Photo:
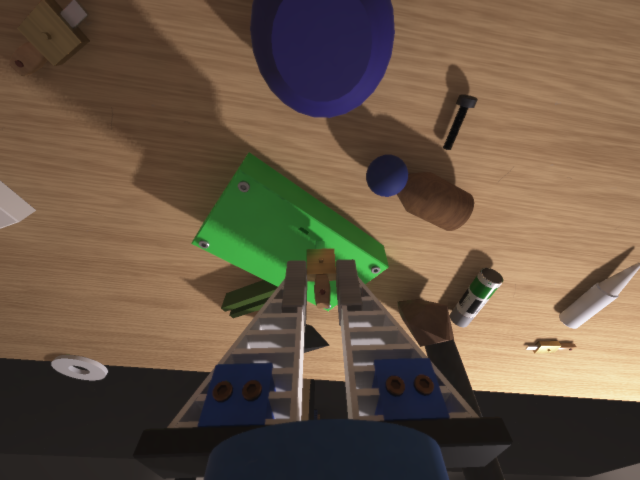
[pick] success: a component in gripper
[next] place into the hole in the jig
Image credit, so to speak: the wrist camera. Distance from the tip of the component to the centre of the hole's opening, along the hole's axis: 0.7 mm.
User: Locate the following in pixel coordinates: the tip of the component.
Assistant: (320, 242)
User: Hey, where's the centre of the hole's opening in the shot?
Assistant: (304, 231)
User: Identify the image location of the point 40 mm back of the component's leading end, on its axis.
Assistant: (322, 303)
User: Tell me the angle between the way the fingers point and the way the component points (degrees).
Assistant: 2°
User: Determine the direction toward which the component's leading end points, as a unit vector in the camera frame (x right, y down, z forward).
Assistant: [-0.05, -0.63, 0.77]
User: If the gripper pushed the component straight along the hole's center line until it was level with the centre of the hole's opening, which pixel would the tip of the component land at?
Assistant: (320, 241)
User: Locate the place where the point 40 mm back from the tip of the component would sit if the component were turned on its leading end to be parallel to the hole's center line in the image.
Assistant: (317, 304)
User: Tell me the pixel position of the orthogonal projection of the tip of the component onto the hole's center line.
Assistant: (303, 232)
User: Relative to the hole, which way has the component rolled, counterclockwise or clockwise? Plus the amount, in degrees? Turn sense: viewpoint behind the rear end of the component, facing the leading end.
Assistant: Hard to tell from this view: probably between 34° counterclockwise and 65° counterclockwise. I'd look again from closer, or from another side.
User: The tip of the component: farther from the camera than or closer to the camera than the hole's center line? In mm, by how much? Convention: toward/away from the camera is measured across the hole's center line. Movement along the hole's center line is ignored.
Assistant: Farther, 6 mm
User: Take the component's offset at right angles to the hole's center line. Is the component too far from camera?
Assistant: Yes
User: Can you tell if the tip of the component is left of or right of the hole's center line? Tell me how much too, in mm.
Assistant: Right, 9 mm
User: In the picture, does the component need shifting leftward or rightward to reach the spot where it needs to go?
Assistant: It needs shifting leftward.
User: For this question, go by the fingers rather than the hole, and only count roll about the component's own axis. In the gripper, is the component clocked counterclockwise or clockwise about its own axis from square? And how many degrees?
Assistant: Can't tell exactly from this view: somewhere between 24° clockwise and 7° counterclockwise. I'd look again from closer, or from another side.
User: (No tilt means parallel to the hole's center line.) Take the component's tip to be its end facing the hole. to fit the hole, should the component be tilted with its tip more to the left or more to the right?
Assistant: right
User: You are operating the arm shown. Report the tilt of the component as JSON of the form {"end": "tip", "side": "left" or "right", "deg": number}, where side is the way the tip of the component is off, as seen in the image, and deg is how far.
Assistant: {"end": "tip", "side": "left", "deg": 3}
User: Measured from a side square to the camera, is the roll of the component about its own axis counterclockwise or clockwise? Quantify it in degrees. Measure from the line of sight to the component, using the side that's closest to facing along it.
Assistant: Unclear from this view: probably between 12° clockwise and 19° counterclockwise. I'd look again from closer, or from another side.
